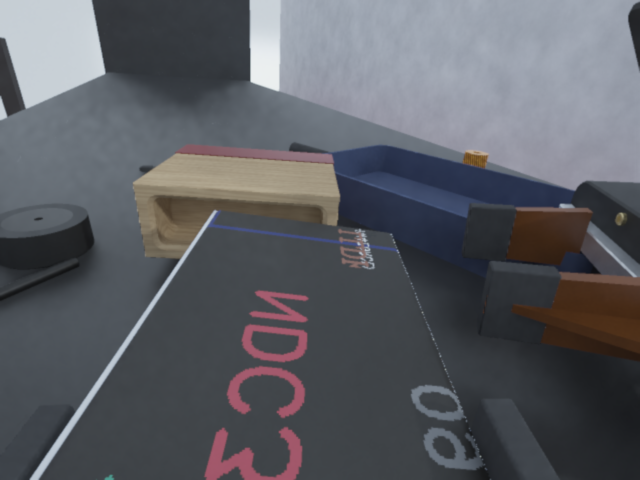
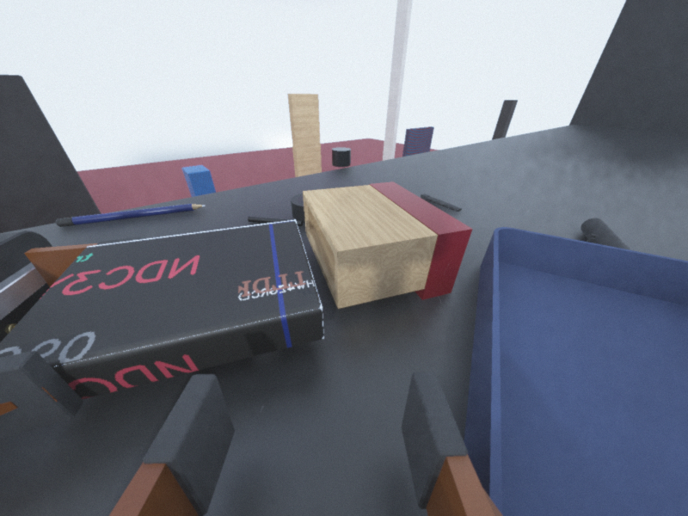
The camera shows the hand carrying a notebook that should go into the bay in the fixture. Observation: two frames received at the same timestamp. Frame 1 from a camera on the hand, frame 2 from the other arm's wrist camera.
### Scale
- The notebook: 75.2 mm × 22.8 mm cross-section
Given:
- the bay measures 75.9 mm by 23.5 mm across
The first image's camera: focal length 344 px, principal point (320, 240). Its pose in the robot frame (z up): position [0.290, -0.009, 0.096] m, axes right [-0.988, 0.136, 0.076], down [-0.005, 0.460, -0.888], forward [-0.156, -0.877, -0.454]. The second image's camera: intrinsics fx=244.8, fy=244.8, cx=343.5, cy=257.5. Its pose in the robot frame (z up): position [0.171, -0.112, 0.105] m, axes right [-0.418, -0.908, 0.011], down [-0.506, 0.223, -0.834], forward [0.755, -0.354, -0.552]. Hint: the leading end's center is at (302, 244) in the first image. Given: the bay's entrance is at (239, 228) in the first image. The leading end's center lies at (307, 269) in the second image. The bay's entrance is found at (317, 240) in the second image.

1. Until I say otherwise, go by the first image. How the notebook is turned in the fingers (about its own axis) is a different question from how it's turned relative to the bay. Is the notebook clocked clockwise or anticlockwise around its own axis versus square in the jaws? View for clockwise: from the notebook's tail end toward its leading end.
Clockwise
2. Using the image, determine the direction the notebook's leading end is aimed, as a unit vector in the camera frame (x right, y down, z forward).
[0.00, -0.47, 0.88]
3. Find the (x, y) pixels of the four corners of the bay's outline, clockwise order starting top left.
(150, 198), (323, 209), (319, 254), (157, 246)
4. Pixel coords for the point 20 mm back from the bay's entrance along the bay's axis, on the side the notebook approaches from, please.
(230, 249)
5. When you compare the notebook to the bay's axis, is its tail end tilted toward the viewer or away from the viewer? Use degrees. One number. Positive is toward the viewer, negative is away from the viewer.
-1
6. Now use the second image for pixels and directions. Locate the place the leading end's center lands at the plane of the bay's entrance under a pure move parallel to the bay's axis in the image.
(329, 266)
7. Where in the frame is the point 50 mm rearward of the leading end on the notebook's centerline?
(205, 288)
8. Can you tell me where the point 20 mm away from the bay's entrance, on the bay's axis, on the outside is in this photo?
(285, 245)
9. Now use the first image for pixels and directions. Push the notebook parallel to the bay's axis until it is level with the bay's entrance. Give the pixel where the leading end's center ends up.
(303, 232)
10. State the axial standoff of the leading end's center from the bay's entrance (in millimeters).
12 mm
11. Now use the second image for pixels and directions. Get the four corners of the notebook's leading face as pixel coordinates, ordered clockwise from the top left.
(295, 220), (322, 308), (324, 339), (298, 247)
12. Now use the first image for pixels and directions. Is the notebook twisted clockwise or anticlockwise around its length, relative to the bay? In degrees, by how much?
Clockwise, 4 deg
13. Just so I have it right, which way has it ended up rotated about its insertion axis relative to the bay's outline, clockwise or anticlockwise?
Clockwise
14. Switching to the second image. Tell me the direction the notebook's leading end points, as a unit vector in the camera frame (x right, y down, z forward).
[0.96, -0.17, 0.24]
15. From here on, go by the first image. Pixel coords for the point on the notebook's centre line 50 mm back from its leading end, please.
(295, 324)
